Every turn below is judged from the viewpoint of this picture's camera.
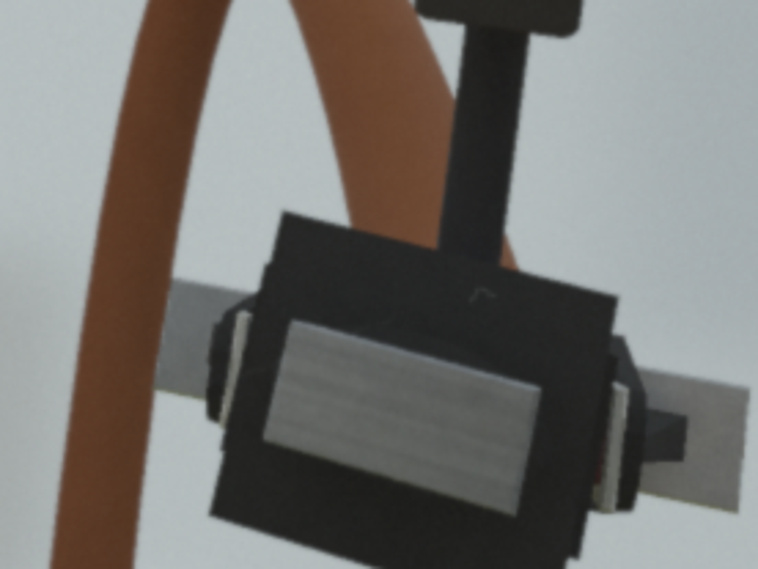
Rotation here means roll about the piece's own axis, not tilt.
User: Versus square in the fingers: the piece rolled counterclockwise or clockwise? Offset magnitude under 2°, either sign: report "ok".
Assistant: Clockwise
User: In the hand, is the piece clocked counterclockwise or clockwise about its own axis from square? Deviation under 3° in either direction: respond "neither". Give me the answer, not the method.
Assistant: Clockwise
